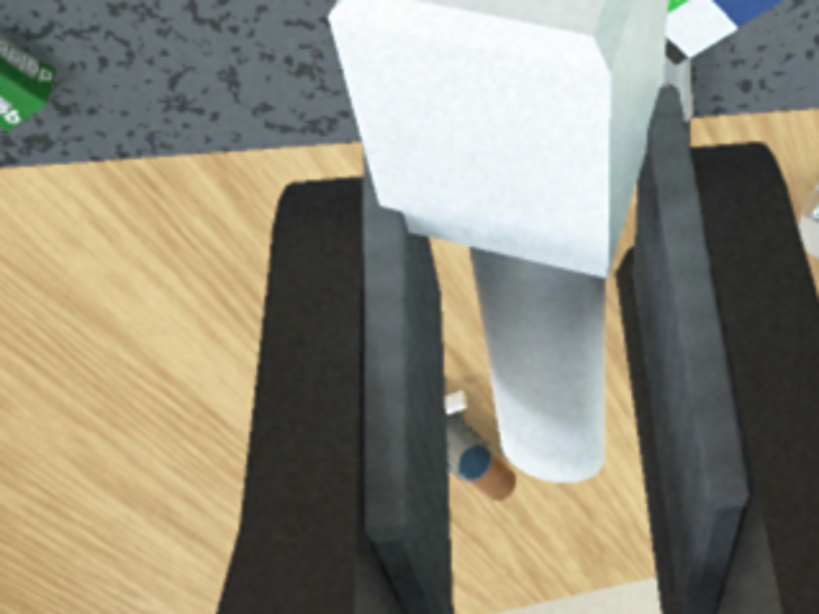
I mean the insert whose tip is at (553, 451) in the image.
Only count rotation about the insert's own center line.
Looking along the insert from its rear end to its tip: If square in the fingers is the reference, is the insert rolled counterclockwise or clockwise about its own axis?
Clockwise
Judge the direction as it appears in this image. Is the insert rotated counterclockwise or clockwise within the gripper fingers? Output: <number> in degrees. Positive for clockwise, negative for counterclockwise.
+21
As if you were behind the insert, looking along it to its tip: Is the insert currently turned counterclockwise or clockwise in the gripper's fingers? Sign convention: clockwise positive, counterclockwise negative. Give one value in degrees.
+21
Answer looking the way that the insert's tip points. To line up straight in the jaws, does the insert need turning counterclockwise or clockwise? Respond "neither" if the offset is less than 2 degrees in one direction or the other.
Counterclockwise
